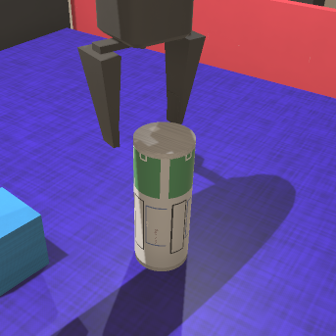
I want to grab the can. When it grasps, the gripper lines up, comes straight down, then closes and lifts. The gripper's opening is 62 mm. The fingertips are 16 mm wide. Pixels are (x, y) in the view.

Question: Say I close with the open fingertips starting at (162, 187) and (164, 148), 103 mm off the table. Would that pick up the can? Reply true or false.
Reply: true
